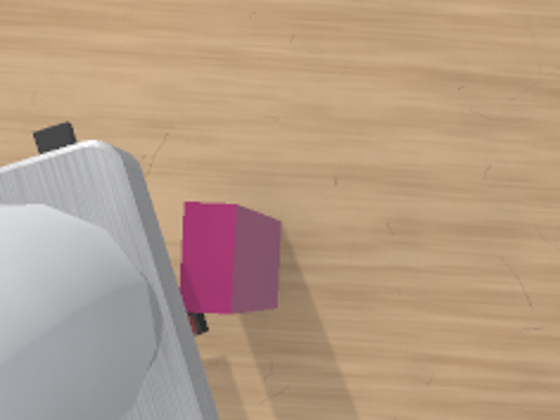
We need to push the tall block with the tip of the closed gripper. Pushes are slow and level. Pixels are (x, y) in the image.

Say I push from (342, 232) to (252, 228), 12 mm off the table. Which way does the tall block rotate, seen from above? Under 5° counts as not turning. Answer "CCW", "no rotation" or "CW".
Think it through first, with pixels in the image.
In the image, it goes mostly left.
The center of mass is at (236, 261). Projected to the push's height, it's at (254, 263).
The push's line passes above the center of mass.
Pushing left, above the center of mass, turns it counterclockwise.
Answer: CCW
